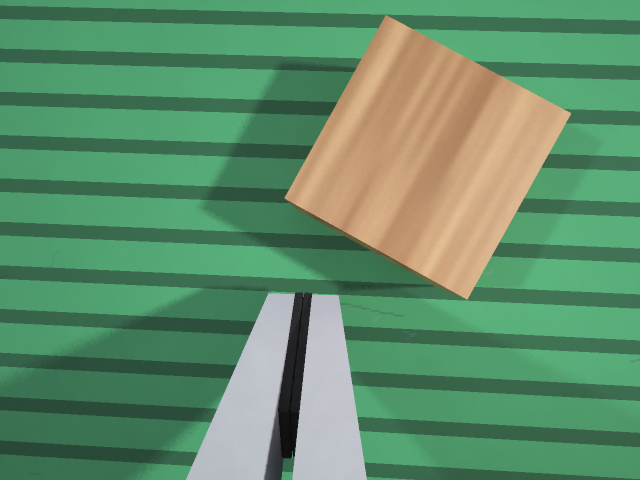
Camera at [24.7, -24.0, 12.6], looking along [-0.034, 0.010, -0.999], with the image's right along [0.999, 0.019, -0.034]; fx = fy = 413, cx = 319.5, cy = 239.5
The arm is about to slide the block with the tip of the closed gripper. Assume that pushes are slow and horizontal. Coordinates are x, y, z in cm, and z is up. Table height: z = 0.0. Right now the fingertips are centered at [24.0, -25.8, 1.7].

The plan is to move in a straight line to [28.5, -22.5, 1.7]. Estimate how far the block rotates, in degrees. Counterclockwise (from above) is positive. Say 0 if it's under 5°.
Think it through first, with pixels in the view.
The push goes from [304, 314] to [480, 191].
In the view, it goes mostly right.
The center of mass is at [413, 168].
The push's line passes below the center of mass.
Pushing right, below the center of mass, turns it counterclockwise.
Answer: 41
